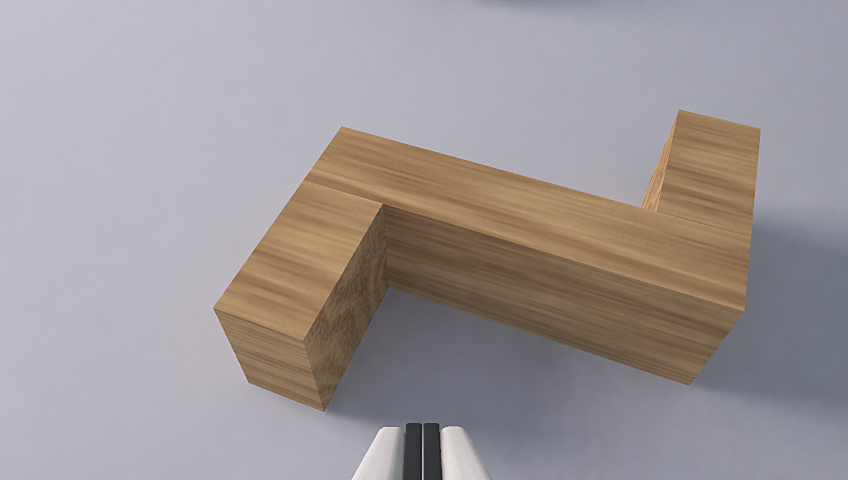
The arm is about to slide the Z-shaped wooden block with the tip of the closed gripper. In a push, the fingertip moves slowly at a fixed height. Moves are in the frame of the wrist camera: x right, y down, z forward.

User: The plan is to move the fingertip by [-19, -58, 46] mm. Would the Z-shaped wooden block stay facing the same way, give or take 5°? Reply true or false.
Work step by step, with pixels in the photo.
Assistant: The push goes from [422, 460] to [339, 137].
In the photo, it goes mostly up.
The center of mass is at [510, 252]. Projected to the push's height, it's at [514, 233].
The push's line passes left of the center of mass.
Pushing up, left of the center of mass, turns it clockwise.
Answer: false
